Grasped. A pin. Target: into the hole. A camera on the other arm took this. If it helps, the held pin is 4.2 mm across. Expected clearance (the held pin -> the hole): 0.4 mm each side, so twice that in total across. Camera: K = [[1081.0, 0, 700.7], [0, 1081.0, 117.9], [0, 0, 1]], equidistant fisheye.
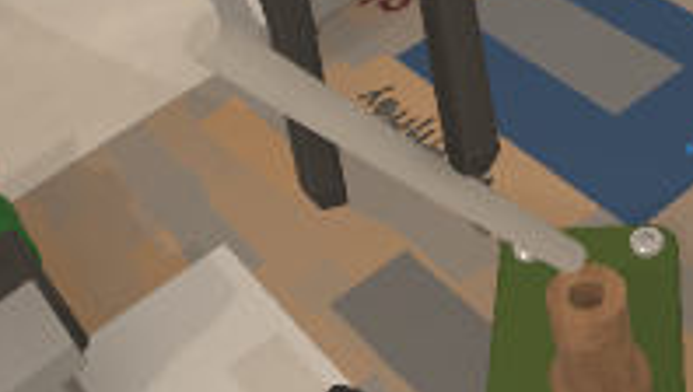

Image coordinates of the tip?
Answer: x=571, y=257
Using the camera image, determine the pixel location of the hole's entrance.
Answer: x=585, y=293
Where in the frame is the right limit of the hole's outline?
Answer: x=604, y=290
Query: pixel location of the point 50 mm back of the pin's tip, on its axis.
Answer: x=313, y=104
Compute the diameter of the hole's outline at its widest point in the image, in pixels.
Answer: 37 px
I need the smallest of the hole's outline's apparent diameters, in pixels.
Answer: 29 px
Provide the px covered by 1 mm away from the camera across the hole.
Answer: 5.9
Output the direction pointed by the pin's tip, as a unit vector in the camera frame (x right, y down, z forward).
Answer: [0.37, 0.38, 0.85]
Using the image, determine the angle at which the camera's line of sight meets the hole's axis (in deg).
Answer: 39.0°
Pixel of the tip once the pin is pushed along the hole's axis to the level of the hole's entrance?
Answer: x=578, y=297
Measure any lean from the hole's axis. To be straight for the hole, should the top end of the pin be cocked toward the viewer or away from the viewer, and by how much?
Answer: Away from the viewer, 19.0°
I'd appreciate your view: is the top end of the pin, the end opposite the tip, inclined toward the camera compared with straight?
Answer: Yes
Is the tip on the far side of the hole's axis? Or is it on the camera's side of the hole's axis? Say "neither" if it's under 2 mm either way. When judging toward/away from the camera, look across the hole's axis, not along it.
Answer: neither
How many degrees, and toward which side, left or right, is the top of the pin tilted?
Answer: 24.5 degrees, left
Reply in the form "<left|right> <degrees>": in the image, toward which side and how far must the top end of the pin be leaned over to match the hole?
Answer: right 24.5
